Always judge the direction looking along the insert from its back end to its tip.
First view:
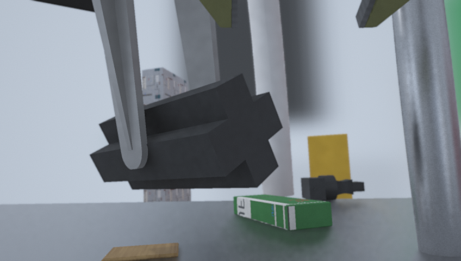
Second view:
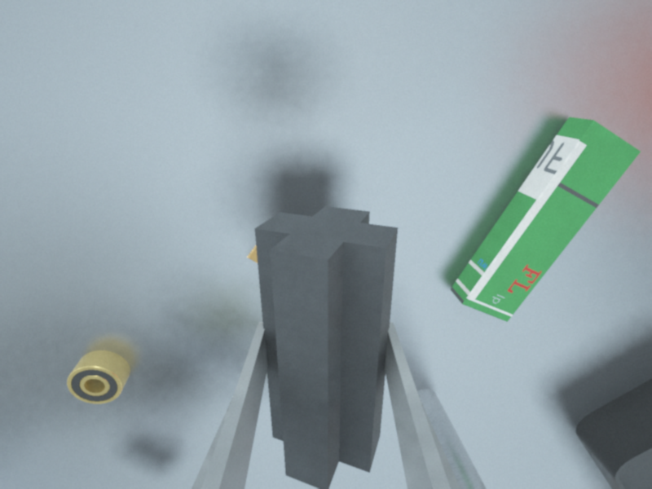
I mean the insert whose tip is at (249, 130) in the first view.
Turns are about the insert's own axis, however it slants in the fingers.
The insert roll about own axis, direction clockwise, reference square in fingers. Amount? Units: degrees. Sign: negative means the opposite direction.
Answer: 21
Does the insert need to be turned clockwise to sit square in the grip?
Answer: no
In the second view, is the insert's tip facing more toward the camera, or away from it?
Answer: away
